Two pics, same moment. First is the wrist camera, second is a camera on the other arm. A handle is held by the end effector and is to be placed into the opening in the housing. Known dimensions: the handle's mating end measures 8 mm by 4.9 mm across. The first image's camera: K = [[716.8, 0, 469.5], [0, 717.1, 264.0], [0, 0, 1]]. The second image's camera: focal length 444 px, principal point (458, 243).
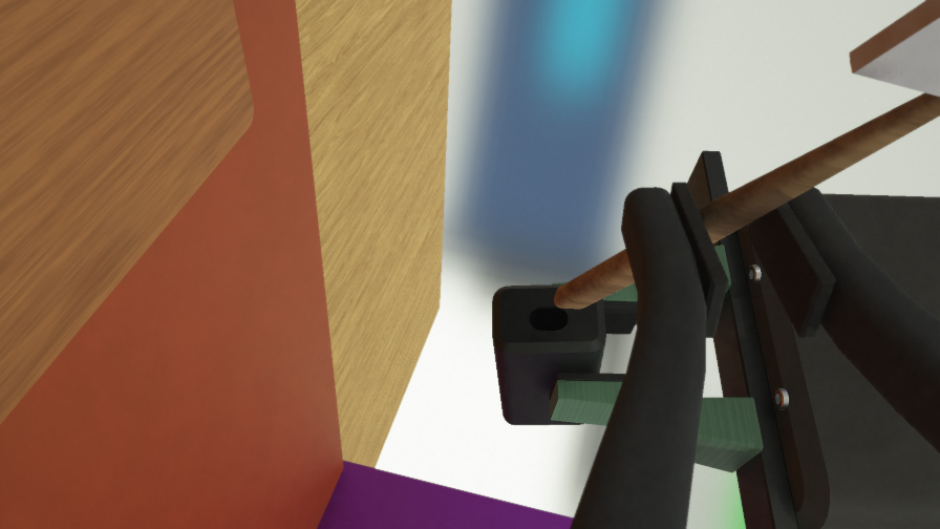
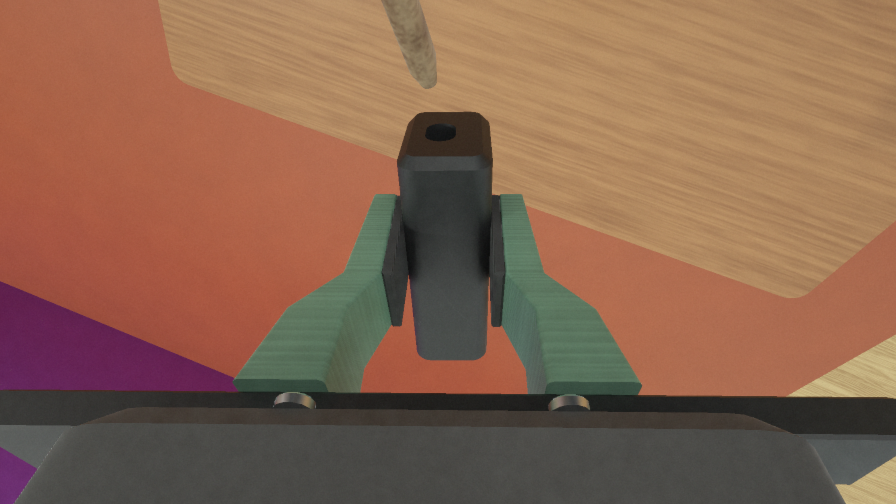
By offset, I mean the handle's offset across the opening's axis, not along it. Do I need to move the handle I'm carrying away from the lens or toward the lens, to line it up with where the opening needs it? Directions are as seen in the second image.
I need to move it away from the lens.
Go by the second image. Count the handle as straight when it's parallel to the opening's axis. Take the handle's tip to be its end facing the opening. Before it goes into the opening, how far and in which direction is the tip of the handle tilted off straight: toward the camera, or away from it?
25° away from the camera
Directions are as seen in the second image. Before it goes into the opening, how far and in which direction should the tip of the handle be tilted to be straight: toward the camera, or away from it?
25° toward the camera
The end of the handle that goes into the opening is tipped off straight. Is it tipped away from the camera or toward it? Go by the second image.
away
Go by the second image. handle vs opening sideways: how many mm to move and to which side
2 mm, right
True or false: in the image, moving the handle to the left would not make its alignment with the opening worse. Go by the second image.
False
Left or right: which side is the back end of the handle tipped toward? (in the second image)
Left
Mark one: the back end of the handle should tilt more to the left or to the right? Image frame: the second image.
right
